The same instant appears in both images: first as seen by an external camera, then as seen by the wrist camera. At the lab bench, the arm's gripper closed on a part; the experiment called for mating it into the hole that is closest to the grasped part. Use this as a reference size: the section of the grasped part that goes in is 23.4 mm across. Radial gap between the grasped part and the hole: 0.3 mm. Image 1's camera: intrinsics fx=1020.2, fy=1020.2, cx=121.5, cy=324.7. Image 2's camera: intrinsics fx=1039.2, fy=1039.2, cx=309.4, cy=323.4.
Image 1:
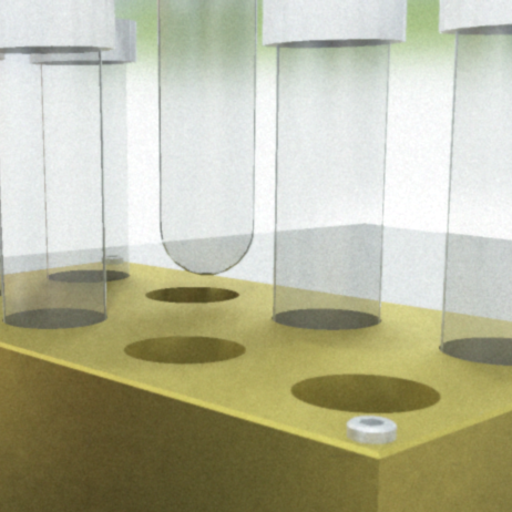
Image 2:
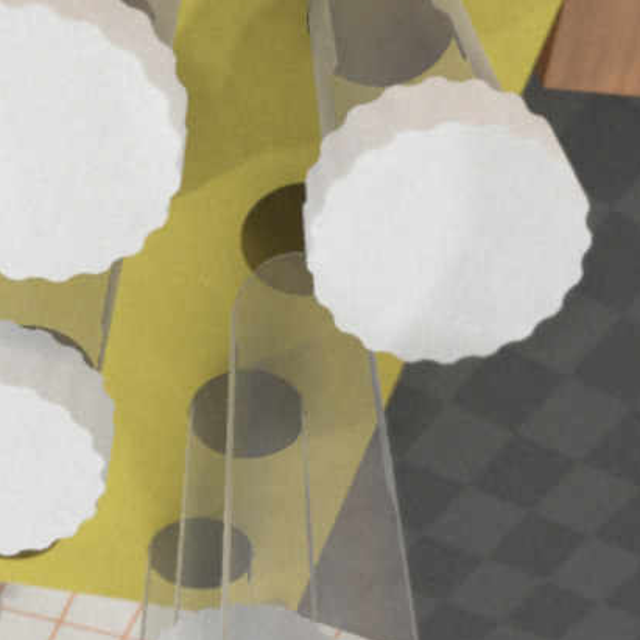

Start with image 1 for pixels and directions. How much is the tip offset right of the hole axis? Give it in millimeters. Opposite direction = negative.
3.6

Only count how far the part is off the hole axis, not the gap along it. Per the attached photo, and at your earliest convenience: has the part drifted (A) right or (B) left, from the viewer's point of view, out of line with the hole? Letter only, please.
A

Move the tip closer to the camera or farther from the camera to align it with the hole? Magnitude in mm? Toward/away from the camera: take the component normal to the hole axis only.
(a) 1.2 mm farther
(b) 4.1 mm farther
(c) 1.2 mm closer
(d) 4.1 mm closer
b
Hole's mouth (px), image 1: (192, 294)
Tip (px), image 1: (206, 274)
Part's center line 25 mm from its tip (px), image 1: (206, 172)
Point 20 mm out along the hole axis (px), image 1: (192, 215)
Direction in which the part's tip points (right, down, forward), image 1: [0.02, 0.98, 0.20]
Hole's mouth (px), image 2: (306, 241)
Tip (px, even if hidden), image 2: (298, 283)
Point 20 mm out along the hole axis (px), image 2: (311, 305)
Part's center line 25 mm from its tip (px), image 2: (303, 371)
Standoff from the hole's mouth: 5.9 mm
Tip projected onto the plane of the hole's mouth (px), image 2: (297, 265)
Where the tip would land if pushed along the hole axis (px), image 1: (206, 297)
